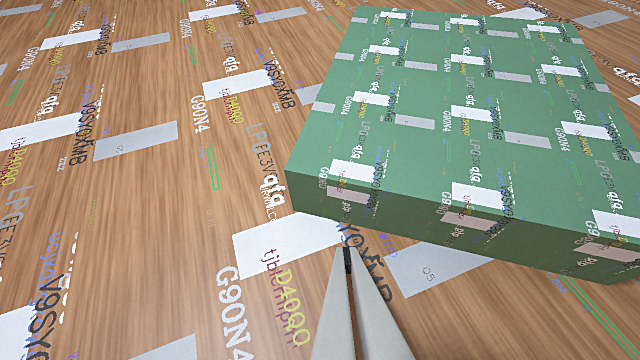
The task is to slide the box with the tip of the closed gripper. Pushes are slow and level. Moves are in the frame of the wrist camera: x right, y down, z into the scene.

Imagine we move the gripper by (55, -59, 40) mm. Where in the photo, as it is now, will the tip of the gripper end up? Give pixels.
(414, 157)

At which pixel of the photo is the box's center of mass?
(448, 106)

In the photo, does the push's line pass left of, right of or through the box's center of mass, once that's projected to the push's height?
Through it

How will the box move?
It slides along with almost no turn.

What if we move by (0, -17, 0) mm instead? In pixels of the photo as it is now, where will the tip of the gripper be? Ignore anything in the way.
(345, 222)
